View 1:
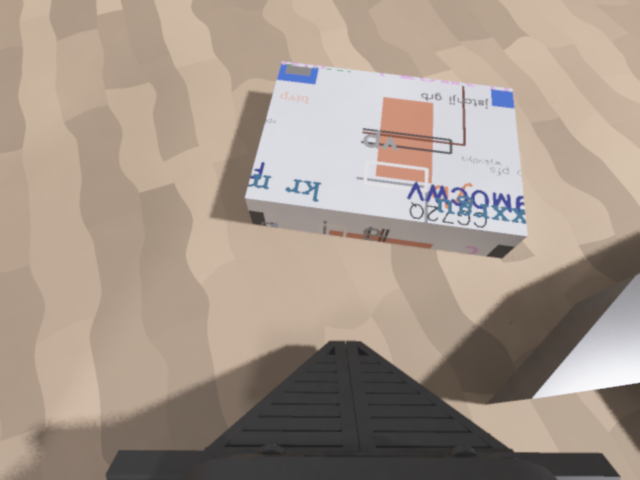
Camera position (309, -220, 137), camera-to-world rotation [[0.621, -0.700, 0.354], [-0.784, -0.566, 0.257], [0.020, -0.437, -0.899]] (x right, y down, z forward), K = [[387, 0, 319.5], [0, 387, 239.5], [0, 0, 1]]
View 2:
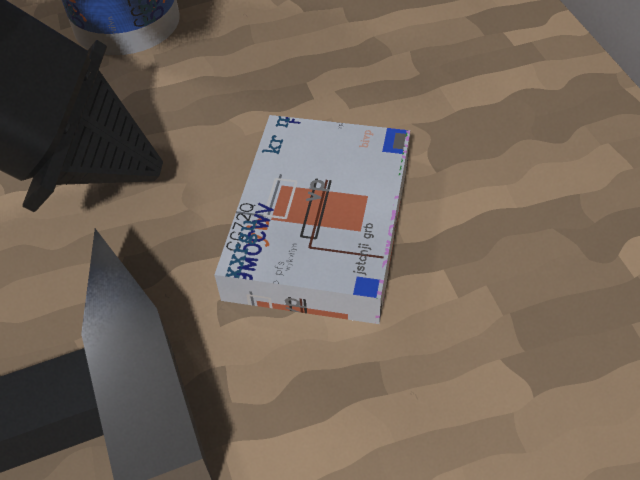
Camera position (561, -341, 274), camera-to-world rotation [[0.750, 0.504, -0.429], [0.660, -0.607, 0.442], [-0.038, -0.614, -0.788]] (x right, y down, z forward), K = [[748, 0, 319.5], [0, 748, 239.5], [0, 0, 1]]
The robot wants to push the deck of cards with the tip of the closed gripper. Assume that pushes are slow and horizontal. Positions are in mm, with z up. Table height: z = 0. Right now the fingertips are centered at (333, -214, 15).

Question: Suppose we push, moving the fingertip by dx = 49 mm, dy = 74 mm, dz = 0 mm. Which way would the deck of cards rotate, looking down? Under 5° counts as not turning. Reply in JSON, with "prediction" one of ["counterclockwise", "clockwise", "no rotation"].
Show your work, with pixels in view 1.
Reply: The push goes from (344, 347) to (271, 133).
In view 1, it goes mostly up.
The center of mass is at (386, 154). Projected to the push's height, it's at (388, 147).
The push's line passes left of the center of mass.
Pushing up, left of the center of mass, turns it clockwise.
Answer: {"prediction": "clockwise"}
